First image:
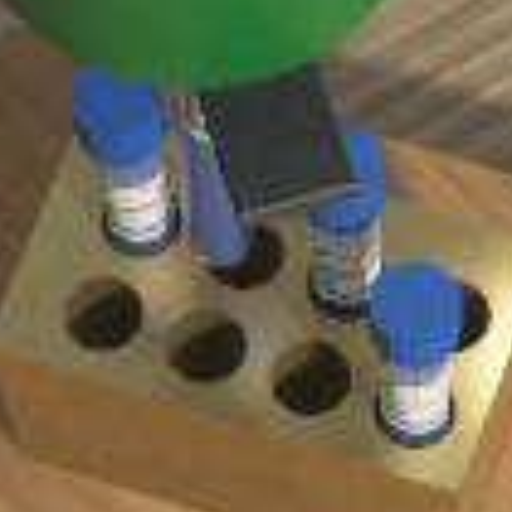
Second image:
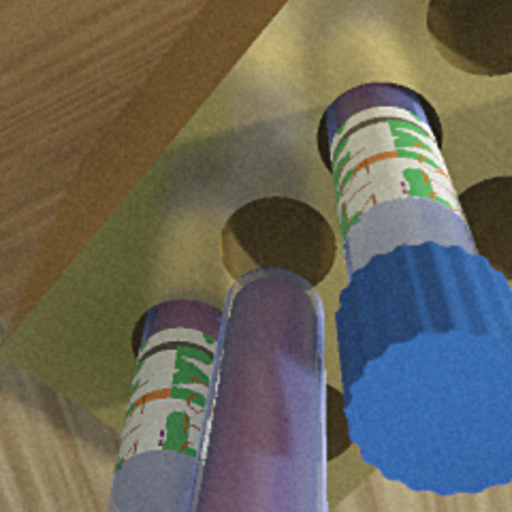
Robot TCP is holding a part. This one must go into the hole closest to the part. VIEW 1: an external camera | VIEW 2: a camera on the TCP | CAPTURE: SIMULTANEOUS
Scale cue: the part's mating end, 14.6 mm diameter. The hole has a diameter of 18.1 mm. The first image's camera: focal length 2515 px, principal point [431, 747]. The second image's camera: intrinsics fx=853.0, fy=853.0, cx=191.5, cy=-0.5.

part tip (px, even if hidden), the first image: [217, 240]
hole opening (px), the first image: [243, 252]
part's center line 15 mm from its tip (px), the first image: [218, 202]
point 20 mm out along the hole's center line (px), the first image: [237, 208]
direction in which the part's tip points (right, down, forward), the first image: [-0.09, 0.36, 0.93]
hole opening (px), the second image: [277, 247]
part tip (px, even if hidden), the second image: [273, 308]
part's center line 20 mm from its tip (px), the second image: [266, 398]
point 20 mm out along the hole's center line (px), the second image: [278, 336]
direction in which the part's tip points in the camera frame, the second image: [0.14, -0.21, 0.97]
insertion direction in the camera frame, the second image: [0.09, -0.31, 0.95]
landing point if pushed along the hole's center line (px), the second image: [273, 276]
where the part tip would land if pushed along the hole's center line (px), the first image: [220, 257]

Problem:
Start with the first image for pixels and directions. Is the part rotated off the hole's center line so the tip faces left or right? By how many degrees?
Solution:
left, 5°

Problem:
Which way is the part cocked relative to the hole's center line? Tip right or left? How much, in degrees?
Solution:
left, 5°

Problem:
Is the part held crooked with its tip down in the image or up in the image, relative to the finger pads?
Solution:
down

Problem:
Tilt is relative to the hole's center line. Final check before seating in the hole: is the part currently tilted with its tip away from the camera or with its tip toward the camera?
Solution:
It is tilted with its tip 4° toward the camera.

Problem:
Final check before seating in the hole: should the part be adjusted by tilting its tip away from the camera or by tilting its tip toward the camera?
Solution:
It should be adjusted by tilting its tip 4° away from the camera.

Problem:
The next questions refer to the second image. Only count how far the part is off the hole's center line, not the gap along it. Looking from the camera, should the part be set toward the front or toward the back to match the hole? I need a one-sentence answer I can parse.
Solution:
It should be set toward the front.

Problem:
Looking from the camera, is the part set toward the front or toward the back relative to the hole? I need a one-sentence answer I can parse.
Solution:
It is set toward the back.
